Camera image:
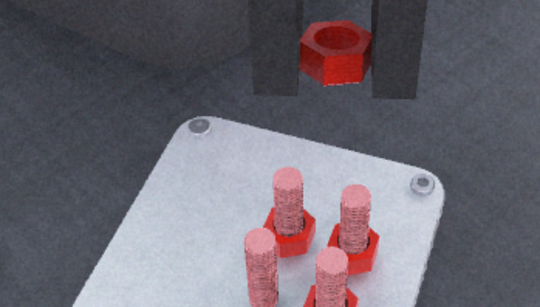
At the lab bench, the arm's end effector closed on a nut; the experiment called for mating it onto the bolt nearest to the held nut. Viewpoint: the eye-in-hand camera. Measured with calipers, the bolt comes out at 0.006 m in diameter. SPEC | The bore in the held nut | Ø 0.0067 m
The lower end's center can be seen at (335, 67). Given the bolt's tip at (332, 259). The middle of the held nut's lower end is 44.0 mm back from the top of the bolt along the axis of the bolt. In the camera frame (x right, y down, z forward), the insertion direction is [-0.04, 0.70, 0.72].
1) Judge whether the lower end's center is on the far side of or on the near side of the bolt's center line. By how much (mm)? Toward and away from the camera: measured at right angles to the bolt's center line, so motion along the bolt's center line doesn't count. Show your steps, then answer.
Lower end at (335, 67), bolt at (332, 259)
Gap along the axis ≈ 44.0 mm
Pushed straight on, it lands at (330, 241)
Its miss has a component of 18.3 px to the far side
Scale that way ≈ 4.6 px/mm
Offset = 18.3 / 4.6 = 4.0 mm
Answer: Far side, 4.0 mm
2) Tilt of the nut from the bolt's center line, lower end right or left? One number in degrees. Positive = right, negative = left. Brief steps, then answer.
Lower end at (335, 67)
10 mm back along its center line: (337, 7)
If it were straight, that would be at (337, 16)
The difference has a component of 0.2 px right
At about 7.09 px/mm, that's 0.2 / 7.09 = 0.0 mm
Its top leans asin(0.0 / 10) = 0° that way
Answer: 0
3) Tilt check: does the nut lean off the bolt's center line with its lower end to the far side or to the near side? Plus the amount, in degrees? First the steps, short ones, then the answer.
Lower end at (335, 67)
10 mm back along its center line: (337, 7)
If it were straight, that would be at (337, 16)
The difference has a component of 9.3 px to the far side
At about 4.62 px/mm, that's 9.3 / 4.62 = 2.0 mm
Its top leans asin(2.0 / 10) = 12° that way, so its lower end points to the near side
Answer: Near side, 12°
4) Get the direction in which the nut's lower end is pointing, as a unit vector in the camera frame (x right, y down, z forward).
[-0.04, 0.83, 0.56]
